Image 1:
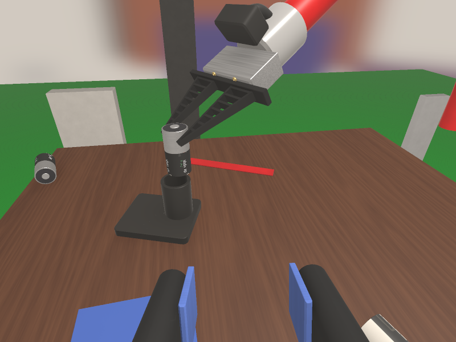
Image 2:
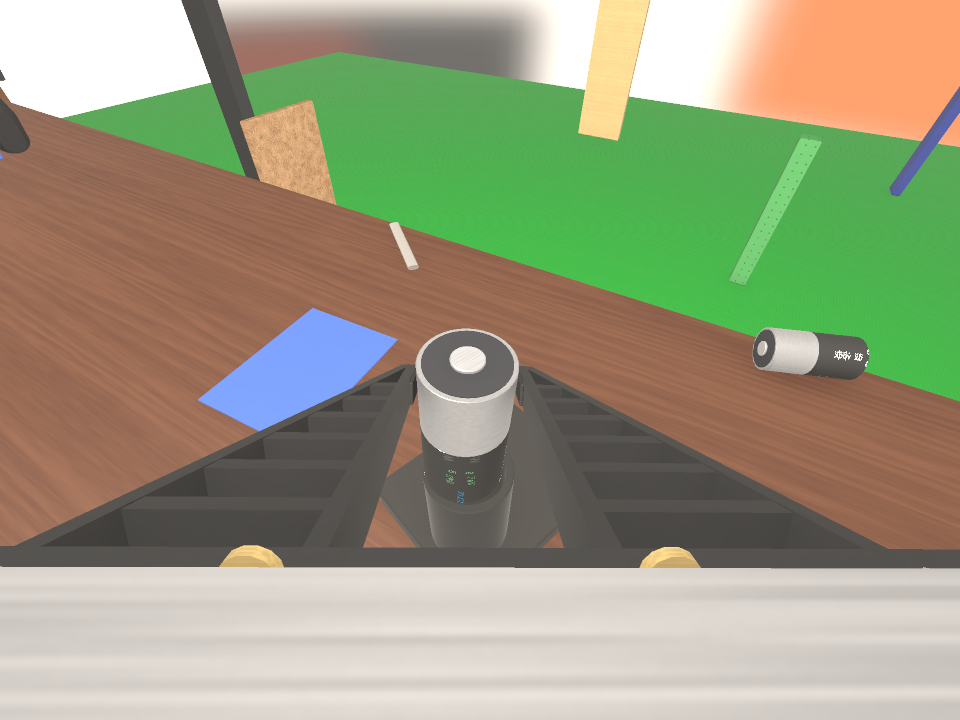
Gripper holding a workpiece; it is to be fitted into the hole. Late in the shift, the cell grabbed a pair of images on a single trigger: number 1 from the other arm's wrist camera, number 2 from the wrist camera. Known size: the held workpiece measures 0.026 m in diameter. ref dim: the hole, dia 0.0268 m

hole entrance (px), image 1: [175, 179]
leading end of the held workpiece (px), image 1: [179, 170]
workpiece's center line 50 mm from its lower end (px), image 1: [174, 127]
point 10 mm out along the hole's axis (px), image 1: [174, 172]
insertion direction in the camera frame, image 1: [0.00, 0.85, 0.52]
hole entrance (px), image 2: [468, 469]
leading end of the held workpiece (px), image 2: [463, 466]
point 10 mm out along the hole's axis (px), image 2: [468, 454]
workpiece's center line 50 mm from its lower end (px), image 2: [467, 361]
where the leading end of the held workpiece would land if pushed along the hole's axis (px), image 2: [463, 482]
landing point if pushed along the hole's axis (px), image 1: [180, 178]

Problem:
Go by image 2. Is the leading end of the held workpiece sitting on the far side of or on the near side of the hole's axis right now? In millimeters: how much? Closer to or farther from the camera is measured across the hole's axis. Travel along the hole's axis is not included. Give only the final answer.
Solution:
near side, 5.0 mm

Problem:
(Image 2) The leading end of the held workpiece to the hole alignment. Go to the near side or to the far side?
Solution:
far side

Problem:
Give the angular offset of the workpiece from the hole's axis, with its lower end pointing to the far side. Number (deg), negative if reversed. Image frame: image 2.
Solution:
0

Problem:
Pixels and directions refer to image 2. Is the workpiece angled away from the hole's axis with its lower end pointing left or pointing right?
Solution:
left

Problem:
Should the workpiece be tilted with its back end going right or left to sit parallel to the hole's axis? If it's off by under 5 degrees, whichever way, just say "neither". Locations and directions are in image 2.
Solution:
neither

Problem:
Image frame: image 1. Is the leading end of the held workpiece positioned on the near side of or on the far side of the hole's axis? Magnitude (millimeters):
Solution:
far side, 0.8 mm

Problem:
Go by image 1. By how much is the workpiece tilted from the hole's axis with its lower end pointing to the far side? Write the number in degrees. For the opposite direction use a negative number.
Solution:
-2

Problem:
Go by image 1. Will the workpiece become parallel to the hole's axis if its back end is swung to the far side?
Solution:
no
